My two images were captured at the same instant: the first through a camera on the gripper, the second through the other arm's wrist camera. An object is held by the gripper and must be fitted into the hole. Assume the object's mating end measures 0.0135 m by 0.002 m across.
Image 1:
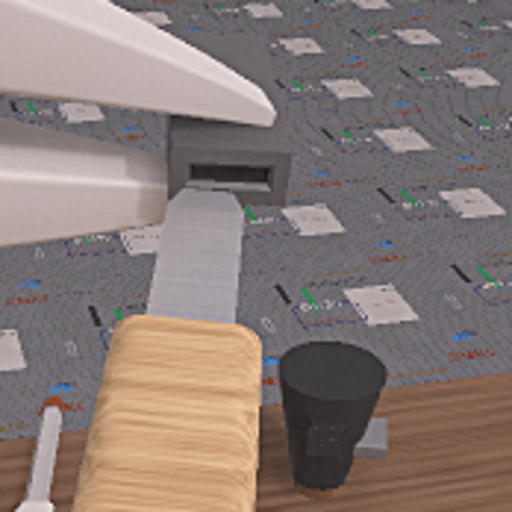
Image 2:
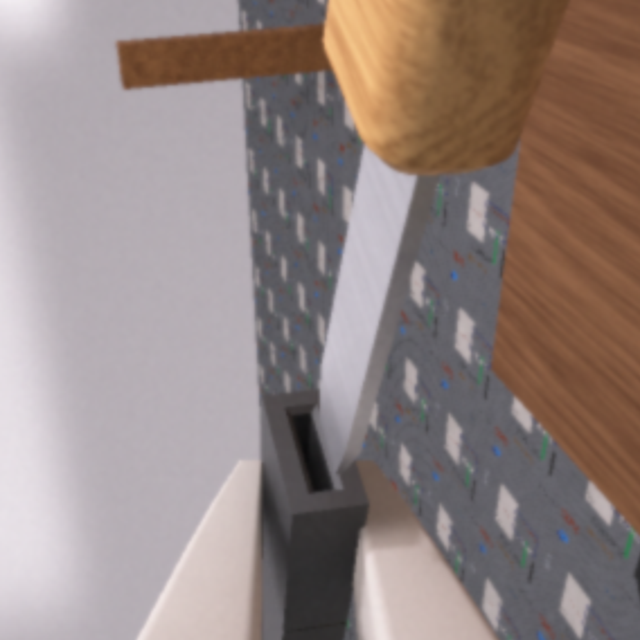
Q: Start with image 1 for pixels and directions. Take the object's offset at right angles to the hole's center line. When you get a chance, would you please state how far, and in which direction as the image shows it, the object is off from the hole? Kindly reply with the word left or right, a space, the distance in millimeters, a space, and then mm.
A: left 4 mm
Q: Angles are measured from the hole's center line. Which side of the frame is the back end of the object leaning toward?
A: Left
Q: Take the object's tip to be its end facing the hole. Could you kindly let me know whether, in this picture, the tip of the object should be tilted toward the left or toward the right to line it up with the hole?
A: The tip should be tilted toward the left.
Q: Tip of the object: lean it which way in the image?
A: Left
